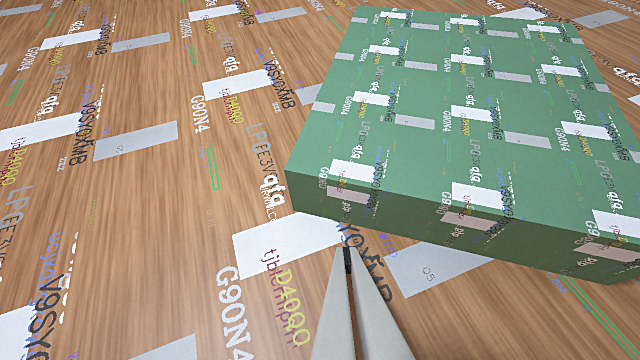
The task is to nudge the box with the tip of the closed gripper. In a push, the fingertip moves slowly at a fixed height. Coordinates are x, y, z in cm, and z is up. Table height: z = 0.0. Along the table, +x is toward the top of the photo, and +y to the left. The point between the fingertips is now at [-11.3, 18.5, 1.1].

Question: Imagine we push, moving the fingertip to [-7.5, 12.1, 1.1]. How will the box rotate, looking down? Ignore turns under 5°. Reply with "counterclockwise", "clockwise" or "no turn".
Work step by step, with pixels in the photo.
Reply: The push goes from [345, 251] to [437, 195].
In the photo, it goes mostly right.
The center of mass is at [448, 106]. Projected to the push's height, it's at [442, 118].
The push's line passes below the center of mass.
Pushing right, below the center of mass, turns it counterclockwise.
Answer: counterclockwise
